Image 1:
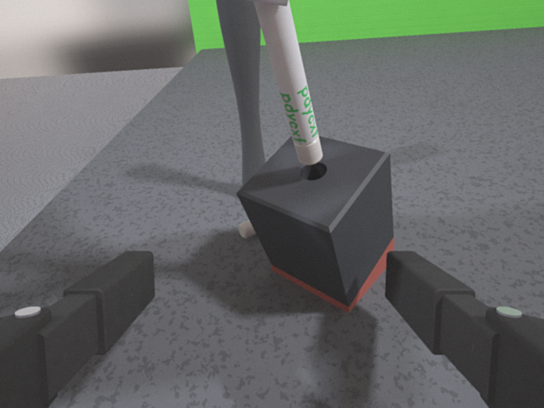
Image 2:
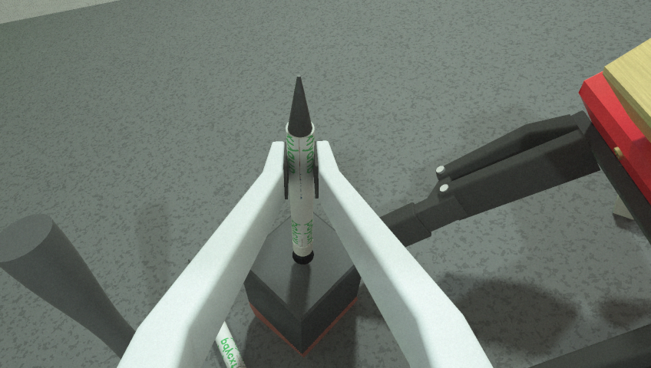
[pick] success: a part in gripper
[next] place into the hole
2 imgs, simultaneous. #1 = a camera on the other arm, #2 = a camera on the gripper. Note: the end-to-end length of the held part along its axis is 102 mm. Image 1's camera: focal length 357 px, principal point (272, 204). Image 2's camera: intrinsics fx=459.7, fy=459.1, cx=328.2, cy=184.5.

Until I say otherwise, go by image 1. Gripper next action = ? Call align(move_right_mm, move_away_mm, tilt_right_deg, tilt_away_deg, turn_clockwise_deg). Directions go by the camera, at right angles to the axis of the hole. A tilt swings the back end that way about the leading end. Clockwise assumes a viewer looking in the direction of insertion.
align(-0.1, -0.1, 0, 0, 0)
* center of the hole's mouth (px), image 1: (313, 171)
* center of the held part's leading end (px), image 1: (310, 158)
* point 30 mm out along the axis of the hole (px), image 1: (296, 101)
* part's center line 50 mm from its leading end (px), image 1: (275, 16)
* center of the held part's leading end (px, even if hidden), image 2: (302, 248)
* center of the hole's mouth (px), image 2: (303, 254)
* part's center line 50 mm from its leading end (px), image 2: (301, 185)
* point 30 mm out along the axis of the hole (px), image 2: (302, 222)
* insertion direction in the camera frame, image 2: [-0.04, 0.57, 0.82]
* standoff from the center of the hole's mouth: 6.0 mm
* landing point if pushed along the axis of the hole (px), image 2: (302, 254)
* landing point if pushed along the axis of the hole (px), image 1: (314, 170)
